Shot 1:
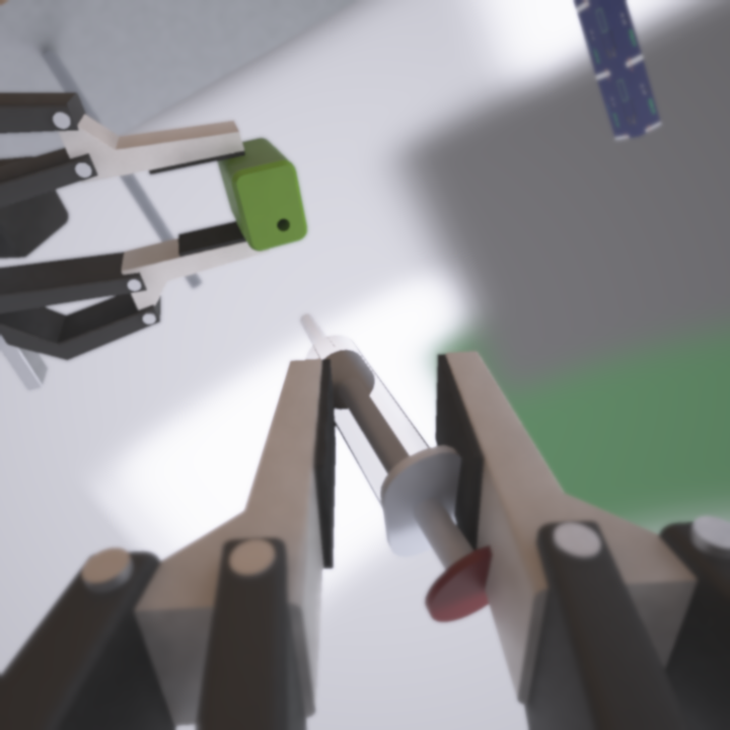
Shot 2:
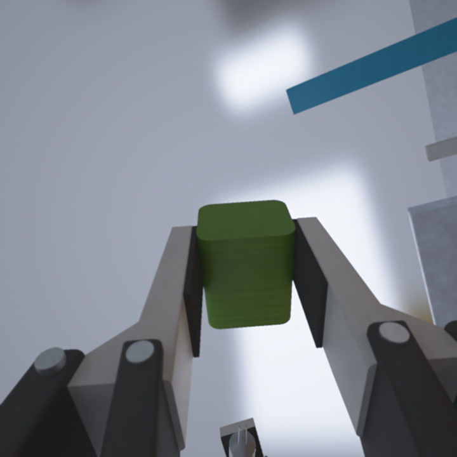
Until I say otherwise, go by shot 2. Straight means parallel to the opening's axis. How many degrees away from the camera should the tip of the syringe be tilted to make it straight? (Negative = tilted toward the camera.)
2°

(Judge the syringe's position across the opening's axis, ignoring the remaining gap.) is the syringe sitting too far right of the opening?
yes

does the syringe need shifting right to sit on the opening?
no

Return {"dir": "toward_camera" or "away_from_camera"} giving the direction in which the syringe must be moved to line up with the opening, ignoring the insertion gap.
{"dir": "away_from_camera"}

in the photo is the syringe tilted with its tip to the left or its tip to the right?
right
